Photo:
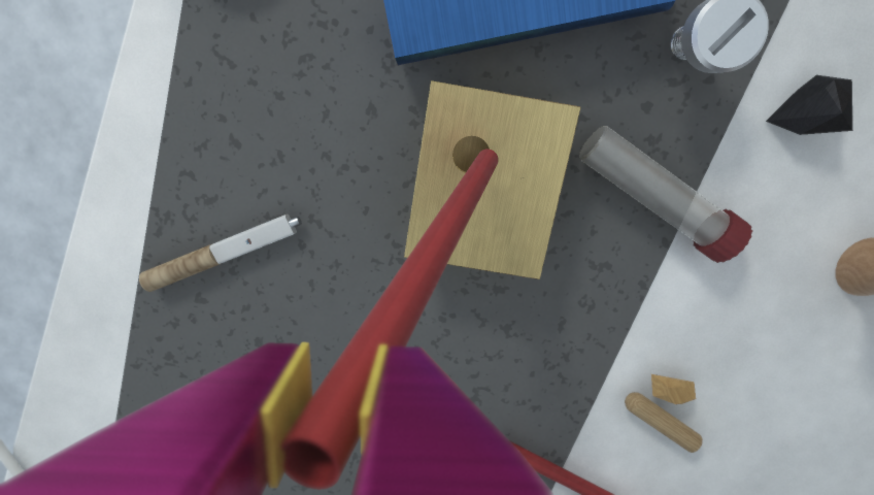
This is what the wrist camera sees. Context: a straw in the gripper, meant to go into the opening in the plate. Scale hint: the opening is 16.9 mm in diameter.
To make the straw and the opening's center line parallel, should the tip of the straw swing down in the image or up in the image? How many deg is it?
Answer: 7° down
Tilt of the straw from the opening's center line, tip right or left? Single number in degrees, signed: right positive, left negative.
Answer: 12
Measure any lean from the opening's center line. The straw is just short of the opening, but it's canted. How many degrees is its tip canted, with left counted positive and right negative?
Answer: -12°
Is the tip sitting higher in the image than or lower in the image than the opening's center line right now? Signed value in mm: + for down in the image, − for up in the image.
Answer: 0.6
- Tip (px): [487, 159]
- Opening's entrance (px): [471, 155]
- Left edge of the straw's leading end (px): [477, 159]
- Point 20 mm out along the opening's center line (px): [473, 160]
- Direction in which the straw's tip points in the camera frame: [0.23, -0.40, 0.88]
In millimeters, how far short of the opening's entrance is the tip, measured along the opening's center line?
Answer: Hard to tell when looking along the axis: probably 0 to 20 mm. A look from the side would settle it.
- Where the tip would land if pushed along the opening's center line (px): [485, 156]
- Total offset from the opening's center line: 6.4 mm
